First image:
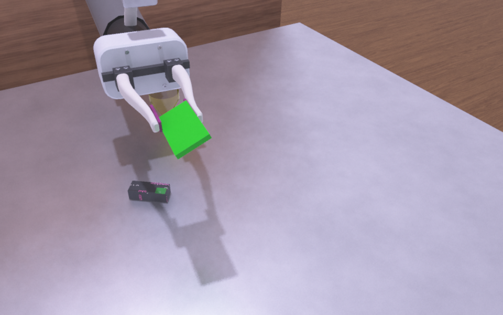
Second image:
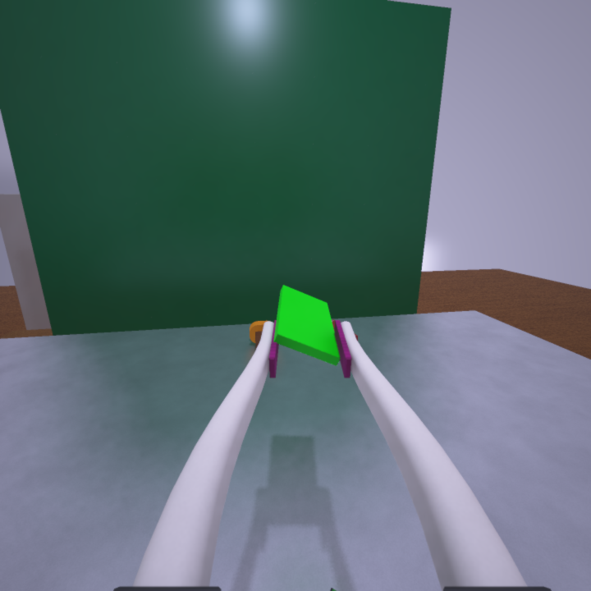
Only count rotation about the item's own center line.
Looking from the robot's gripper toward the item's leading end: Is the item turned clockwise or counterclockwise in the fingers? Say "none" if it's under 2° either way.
Clockwise
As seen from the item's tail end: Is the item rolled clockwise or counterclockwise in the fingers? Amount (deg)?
Clockwise, 24°
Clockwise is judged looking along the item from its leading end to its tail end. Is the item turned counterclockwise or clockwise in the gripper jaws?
Counterclockwise
